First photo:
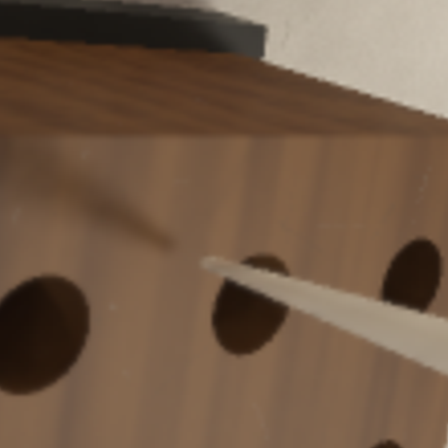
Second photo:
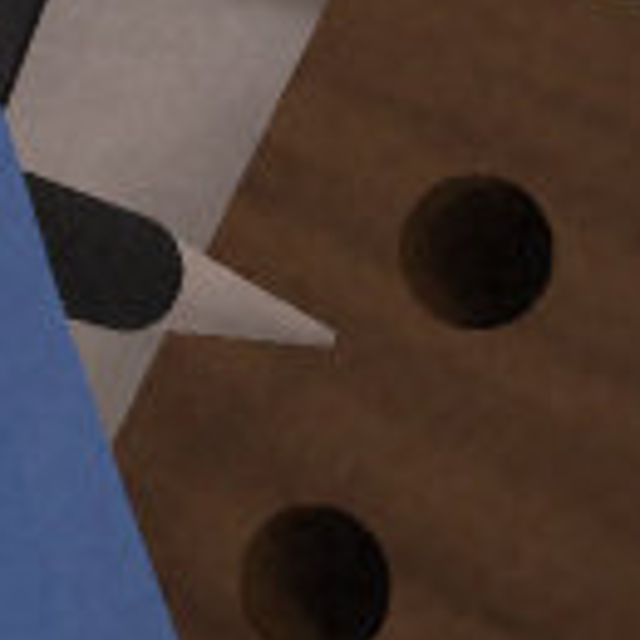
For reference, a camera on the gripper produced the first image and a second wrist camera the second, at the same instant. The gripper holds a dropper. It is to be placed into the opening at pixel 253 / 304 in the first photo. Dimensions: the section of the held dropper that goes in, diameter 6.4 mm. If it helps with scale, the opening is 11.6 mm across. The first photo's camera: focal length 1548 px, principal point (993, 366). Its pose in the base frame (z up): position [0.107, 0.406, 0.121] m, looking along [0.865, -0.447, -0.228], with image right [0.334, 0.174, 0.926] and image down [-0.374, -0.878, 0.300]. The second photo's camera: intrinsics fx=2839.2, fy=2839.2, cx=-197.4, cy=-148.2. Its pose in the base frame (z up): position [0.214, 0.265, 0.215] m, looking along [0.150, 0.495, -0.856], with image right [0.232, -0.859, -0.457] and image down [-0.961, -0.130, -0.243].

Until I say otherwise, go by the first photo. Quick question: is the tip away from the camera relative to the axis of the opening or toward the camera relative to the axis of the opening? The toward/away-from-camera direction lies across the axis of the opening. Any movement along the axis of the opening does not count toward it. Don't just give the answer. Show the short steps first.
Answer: The first photo: tip at (205, 261), opening at (253, 304)
The second photo: tip at (326, 337), opening at (475, 251)
Let g be the gap along the axis, d the offset away from the first photo's camera, and s the offset downward in the first photo
s ≈ -2.6 mm
In the first photo it looks -5.6 mm out along the axis: 0.79 g + 0.62 d + 0.01 s = -5.6
In the second photo it looks 10.5 mm across the axis (down is positive): -0.94 d + 0.34 s = 10.5
Solving: g = 2.4 mm, d = -12.1 mm
So: Toward

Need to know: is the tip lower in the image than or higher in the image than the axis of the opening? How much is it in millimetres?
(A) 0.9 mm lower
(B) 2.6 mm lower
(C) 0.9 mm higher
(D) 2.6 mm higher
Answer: D

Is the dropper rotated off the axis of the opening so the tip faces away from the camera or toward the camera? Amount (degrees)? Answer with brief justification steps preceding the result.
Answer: If it were straight, the dropper would be seen about 50° from end-on
It's seen about 50° from end-on
Its rear end leans 50 - 50 = 0°
So: 0°
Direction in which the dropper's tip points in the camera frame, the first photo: [-0.93, -0.30, 0.23]
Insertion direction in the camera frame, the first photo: [-0.93, -0.30, 0.23]
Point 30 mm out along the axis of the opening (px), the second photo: (357, 194)
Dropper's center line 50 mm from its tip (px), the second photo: (73, 255)
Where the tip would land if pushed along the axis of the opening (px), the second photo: (336, 340)
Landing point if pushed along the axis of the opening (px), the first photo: (186, 254)
